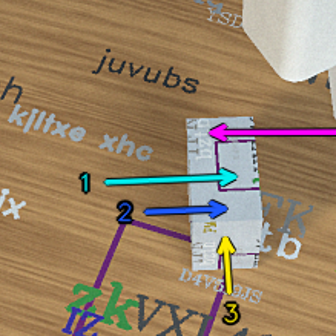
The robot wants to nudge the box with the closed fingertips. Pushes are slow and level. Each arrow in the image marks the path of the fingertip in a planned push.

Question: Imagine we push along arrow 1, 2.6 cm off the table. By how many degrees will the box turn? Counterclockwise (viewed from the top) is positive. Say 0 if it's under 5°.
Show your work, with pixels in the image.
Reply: The push goes from (107, 182) to (233, 176).
In the image, it goes mostly right.
The center of mass is at (222, 194).
The push's line passes above the center of mass.
Pushing right, above the center of mass, turns it clockwise.
Answer: -50
